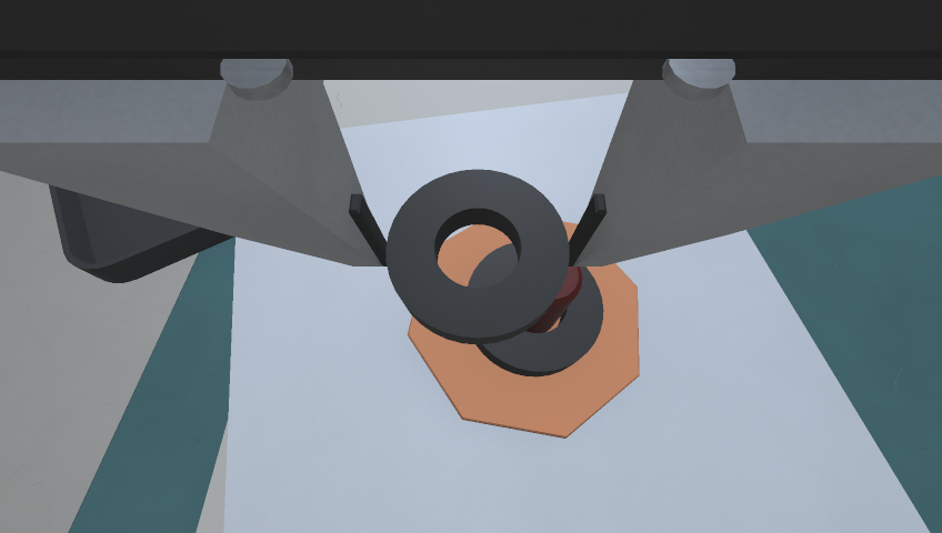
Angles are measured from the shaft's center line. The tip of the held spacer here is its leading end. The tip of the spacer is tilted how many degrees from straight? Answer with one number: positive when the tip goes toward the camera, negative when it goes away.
-5°
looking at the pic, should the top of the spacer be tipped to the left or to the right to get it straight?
right
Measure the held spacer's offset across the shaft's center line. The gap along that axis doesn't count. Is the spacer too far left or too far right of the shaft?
left
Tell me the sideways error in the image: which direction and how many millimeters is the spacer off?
Left, 19 mm
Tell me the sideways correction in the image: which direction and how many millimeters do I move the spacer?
Right, 19 mm
